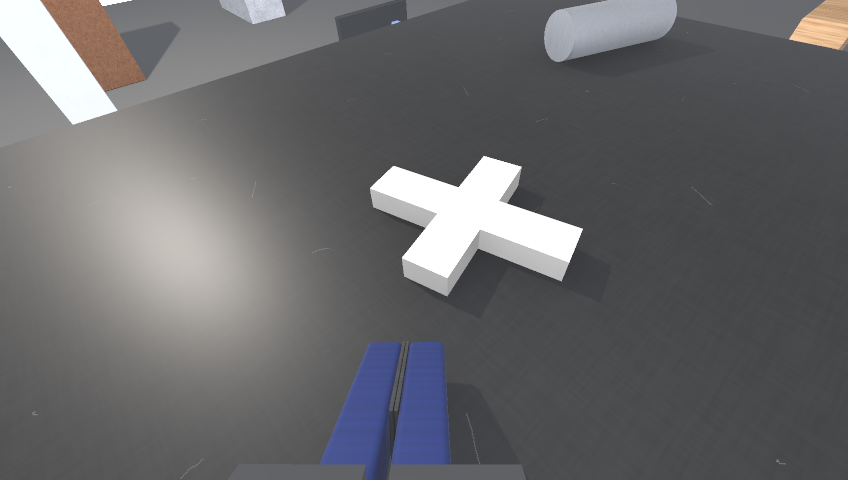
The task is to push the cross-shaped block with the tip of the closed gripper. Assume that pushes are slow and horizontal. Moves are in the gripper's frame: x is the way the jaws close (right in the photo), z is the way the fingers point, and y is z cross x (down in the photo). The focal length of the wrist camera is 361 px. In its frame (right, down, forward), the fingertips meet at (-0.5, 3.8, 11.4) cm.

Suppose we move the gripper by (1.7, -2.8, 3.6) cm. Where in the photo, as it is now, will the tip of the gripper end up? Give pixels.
(454, 249)

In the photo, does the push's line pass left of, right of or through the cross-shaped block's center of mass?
Through it

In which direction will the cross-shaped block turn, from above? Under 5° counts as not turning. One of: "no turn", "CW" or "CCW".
no turn

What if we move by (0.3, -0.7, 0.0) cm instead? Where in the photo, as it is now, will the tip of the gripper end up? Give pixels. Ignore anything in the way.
(416, 339)

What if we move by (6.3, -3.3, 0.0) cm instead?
(615, 254)

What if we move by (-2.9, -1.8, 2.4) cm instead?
(332, 284)
